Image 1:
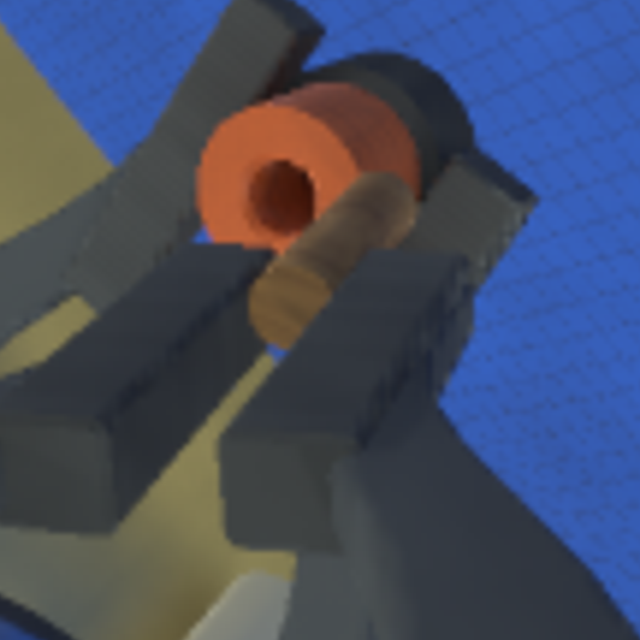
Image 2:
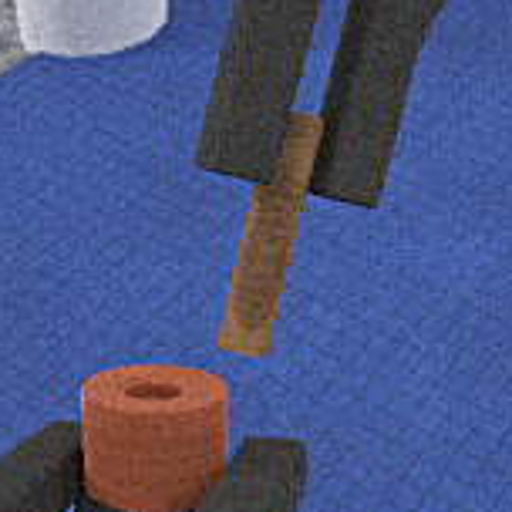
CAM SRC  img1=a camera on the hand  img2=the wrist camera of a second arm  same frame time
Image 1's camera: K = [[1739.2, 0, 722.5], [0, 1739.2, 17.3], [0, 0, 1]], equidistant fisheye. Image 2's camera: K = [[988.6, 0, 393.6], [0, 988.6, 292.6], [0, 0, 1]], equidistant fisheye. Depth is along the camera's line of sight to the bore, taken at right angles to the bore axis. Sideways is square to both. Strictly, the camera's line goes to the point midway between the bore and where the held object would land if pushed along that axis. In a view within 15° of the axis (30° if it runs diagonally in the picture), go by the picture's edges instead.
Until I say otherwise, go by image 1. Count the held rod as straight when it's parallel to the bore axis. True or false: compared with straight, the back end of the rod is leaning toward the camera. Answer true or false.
true
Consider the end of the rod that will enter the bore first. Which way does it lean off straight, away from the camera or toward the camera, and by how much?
Away from the camera, 11°
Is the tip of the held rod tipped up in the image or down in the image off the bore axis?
Up
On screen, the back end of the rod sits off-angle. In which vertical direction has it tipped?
Down
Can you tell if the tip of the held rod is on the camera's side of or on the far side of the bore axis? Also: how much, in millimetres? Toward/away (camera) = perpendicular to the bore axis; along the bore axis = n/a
11 mm to the camera's side
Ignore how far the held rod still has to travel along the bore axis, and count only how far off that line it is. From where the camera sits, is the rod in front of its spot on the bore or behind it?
in front
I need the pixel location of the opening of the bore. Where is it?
[279, 199]
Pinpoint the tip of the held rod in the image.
[380, 206]
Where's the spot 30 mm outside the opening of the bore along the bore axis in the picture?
[91, 289]
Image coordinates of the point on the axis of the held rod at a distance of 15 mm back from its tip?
[339, 254]
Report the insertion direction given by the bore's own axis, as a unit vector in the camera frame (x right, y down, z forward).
[0.24, -0.13, 0.96]
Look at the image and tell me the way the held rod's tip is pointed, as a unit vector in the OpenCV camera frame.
[0.02, -0.14, 0.99]
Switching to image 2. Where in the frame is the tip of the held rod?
[241, 349]
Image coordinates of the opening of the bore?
[154, 387]
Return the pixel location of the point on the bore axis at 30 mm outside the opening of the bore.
[157, 127]
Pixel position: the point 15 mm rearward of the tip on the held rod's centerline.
[270, 229]
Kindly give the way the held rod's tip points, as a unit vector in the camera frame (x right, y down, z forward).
[-0.25, 0.96, 0.11]
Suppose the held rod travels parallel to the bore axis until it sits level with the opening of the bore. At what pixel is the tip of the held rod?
[241, 374]
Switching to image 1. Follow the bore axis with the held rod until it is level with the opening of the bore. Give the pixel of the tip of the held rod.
[396, 197]
